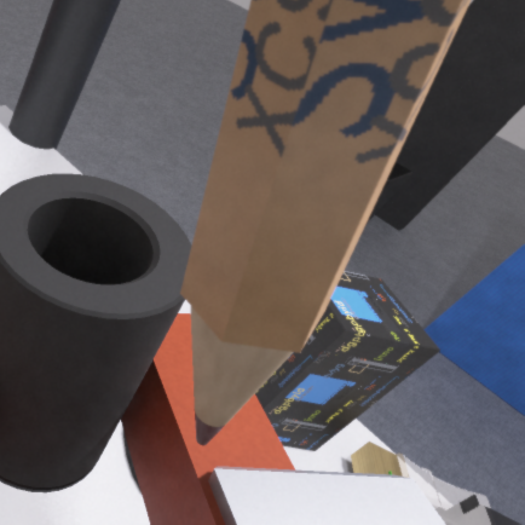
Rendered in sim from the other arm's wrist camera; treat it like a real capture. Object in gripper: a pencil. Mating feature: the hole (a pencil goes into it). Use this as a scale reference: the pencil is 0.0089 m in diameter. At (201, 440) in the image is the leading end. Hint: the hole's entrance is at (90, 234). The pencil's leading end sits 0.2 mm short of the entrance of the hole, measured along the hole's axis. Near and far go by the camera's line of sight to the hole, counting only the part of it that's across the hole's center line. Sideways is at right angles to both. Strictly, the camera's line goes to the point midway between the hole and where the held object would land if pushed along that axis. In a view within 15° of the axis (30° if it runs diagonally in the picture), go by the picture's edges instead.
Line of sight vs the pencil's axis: 34 deg
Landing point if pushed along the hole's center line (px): (200, 442)
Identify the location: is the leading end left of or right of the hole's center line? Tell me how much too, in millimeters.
Right, 17.6 mm
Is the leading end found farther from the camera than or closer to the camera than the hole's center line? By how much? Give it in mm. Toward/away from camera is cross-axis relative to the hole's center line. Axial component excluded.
Closer, 19.4 mm
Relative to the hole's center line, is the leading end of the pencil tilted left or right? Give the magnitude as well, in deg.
Right, 9 deg
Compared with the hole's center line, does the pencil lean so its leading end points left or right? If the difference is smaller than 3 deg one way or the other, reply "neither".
Right
